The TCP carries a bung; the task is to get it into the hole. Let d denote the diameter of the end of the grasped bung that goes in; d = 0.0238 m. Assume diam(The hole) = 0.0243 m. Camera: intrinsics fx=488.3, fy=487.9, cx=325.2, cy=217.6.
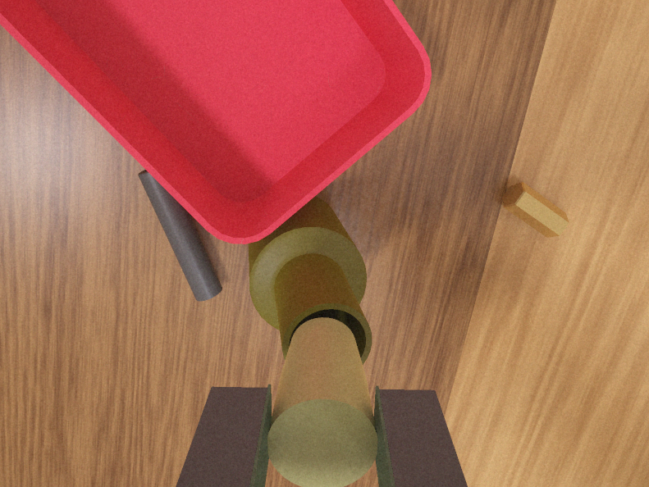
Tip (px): (323, 346)
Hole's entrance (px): (327, 344)
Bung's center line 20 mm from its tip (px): (323, 387)
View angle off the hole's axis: 33 deg
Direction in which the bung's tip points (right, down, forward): [0.00, -0.30, 0.96]
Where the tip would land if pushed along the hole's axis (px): (322, 343)
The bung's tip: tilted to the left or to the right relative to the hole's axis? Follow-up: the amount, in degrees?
9 deg right
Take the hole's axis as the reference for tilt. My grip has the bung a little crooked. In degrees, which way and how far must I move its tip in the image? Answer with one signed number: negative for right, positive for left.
9°
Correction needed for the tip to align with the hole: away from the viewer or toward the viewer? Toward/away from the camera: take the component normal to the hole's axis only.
Away
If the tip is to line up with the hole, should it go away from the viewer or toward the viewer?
Away
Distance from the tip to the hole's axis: 1.7 mm
